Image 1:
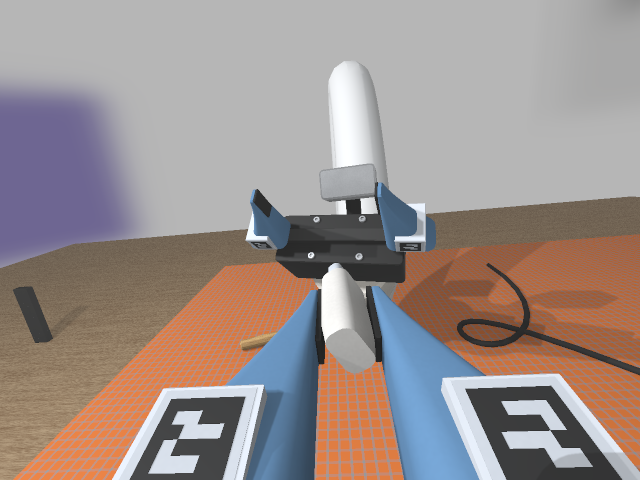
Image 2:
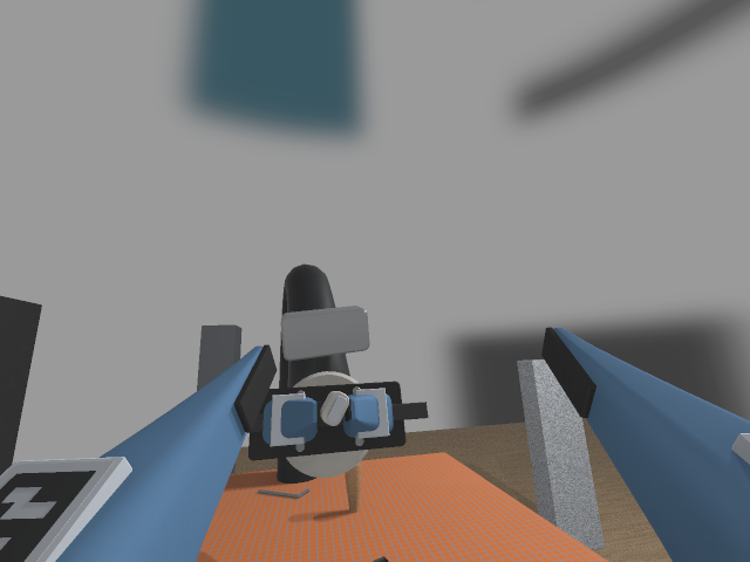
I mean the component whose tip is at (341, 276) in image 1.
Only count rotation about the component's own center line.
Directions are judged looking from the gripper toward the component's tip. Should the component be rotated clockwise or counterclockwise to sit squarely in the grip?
Clockwise
